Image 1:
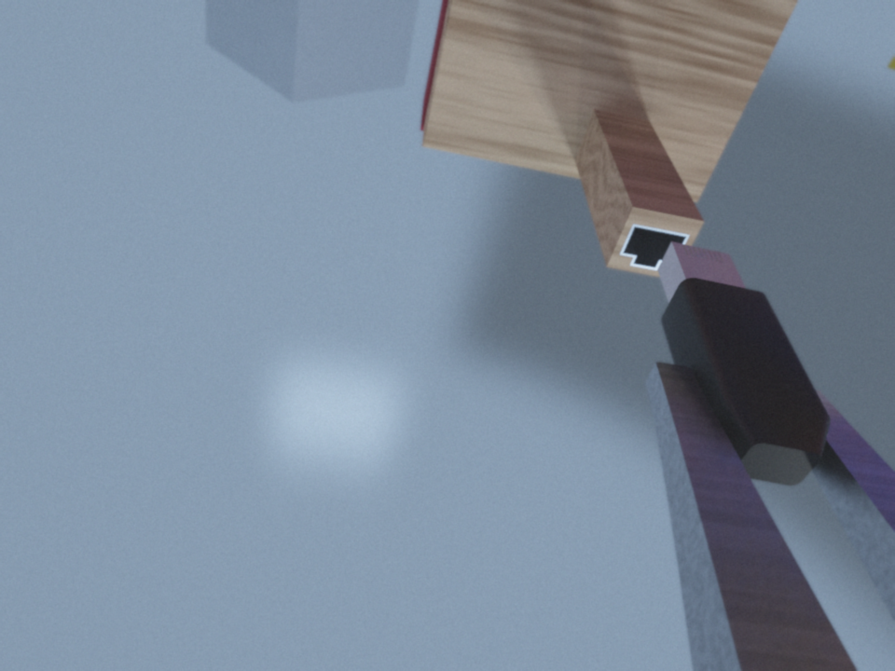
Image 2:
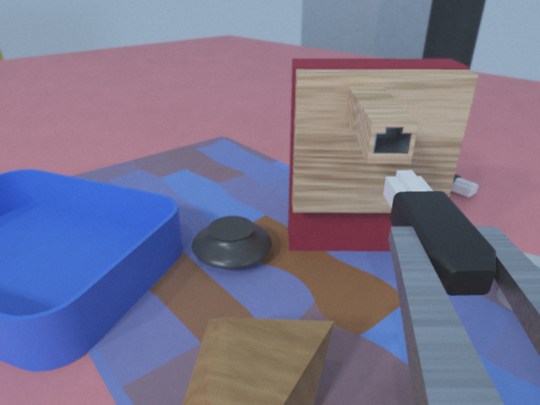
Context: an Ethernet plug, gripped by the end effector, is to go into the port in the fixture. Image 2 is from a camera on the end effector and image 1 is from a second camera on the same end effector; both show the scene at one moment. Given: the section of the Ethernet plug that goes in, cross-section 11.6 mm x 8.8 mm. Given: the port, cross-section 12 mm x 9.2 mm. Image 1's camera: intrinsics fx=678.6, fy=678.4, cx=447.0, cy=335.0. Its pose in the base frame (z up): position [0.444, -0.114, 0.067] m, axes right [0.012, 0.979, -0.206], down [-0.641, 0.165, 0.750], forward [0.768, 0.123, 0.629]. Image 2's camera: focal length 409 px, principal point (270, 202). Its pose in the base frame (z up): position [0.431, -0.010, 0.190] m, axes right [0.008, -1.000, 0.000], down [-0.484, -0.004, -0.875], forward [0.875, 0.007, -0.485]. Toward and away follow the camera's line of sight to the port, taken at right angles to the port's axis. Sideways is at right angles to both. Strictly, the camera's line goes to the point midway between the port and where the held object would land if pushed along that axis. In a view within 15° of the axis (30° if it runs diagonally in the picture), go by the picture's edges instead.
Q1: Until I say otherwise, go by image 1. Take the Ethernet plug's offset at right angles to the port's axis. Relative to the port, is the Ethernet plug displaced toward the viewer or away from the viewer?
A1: Toward the viewer
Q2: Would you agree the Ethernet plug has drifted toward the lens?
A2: Yes
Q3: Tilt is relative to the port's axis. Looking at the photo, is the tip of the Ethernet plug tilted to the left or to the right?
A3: To the right.
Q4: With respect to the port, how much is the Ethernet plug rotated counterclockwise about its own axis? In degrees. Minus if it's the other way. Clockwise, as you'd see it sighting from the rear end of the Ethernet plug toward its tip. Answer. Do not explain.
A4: 0
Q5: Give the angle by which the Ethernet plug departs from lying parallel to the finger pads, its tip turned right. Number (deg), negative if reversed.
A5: 2
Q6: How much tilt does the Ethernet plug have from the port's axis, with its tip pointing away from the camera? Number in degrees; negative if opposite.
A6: 1
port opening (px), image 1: (654, 244)
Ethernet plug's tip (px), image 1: (692, 261)
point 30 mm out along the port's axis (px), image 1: (689, 331)
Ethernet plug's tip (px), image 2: (401, 185)
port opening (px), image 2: (392, 143)
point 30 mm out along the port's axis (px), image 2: (417, 179)
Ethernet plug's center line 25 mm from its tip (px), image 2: (429, 224)
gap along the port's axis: 18 mm
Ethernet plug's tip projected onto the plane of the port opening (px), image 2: (388, 163)
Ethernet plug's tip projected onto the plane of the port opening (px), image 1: (670, 214)
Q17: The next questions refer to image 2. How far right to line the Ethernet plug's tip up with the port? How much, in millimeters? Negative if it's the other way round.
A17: 0
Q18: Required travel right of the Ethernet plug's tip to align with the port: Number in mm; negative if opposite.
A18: 0
